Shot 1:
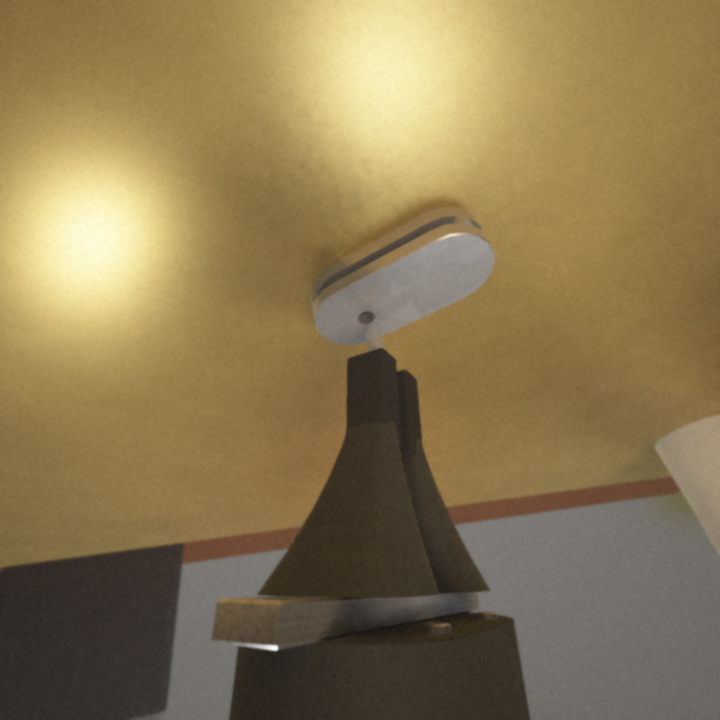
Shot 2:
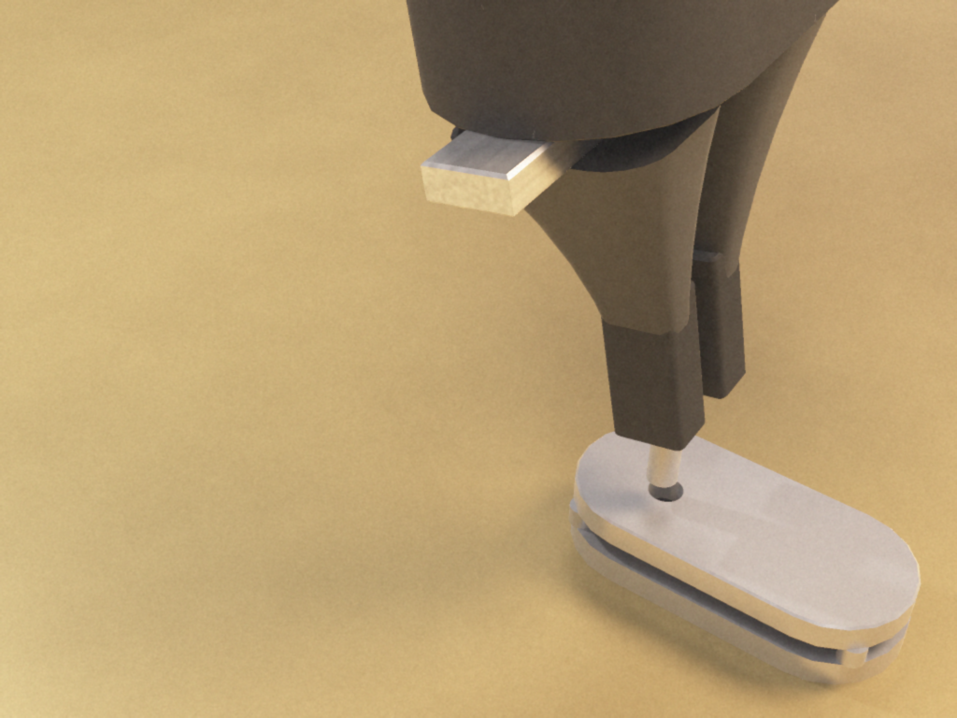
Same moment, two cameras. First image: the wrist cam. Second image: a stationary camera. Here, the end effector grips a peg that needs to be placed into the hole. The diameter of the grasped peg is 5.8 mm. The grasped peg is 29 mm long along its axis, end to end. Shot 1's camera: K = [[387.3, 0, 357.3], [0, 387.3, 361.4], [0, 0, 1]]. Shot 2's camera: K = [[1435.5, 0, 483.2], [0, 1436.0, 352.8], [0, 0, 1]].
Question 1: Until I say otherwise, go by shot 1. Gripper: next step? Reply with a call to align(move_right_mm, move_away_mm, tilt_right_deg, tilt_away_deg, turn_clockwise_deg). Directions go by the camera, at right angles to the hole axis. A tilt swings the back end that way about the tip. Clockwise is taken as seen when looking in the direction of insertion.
align(-1.2, -2.6, 1, 2, 0)
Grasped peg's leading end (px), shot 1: (372, 333)
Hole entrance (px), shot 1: (366, 318)
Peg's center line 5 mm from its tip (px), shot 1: (374, 343)
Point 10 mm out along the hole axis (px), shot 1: (370, 339)
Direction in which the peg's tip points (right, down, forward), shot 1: [-0.12, -0.78, 0.61]
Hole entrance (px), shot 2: (665, 489)
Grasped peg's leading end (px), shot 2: (661, 476)
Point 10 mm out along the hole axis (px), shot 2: (671, 449)
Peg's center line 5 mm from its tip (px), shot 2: (665, 455)
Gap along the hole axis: 5.4 mm
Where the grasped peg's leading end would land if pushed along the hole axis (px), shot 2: (658, 498)
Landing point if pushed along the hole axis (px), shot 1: (370, 321)
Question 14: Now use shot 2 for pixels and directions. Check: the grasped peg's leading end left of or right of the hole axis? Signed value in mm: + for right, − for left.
-1.0
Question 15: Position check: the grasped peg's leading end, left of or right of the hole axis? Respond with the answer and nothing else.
Left
